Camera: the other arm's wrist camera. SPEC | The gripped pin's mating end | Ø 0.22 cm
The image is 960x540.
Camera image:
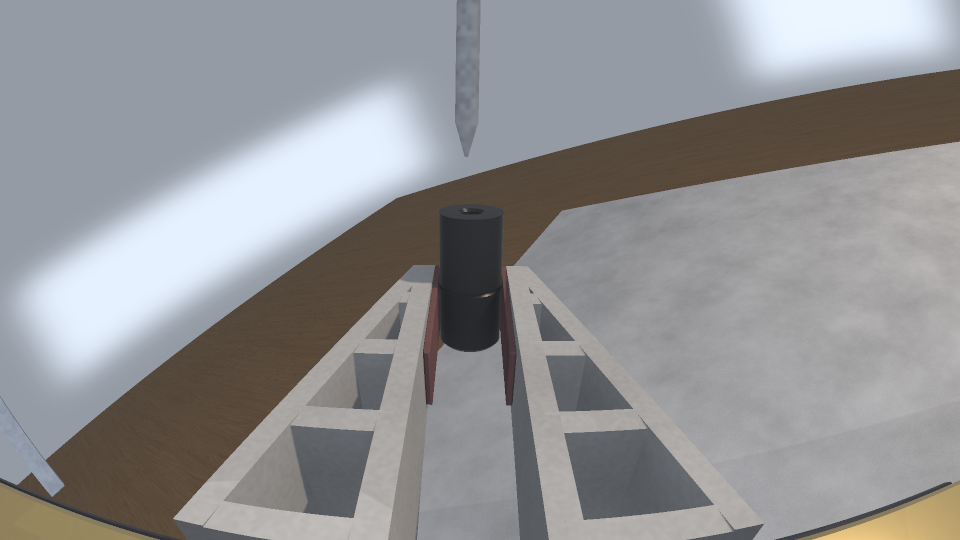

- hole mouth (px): (471, 211)
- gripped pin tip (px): (466, 156)
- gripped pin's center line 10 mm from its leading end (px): (467, 50)
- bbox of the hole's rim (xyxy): [460, 208, 482, 213]
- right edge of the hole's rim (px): (482, 211)
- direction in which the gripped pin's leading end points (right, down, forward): [-0.02, 0.94, 0.35]
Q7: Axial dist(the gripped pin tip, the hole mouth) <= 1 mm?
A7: no
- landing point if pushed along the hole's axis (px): (465, 289)
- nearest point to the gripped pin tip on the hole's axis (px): (472, 130)
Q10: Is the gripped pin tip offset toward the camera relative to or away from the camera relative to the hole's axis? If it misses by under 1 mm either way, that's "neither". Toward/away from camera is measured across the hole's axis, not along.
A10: toward
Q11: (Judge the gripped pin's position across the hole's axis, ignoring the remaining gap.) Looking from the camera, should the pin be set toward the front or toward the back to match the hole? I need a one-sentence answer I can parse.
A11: It should be set toward the back.
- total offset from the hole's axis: 33.1 mm
